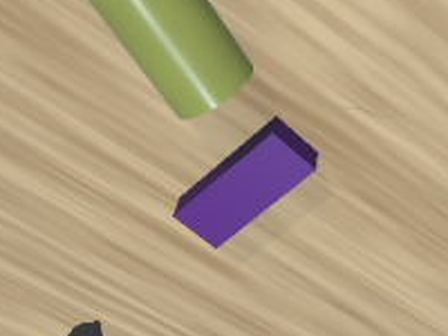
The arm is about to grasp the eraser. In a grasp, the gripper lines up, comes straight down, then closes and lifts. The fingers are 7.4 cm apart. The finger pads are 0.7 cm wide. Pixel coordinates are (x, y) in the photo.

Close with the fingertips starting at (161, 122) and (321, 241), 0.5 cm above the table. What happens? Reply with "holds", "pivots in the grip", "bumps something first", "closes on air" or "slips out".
holds
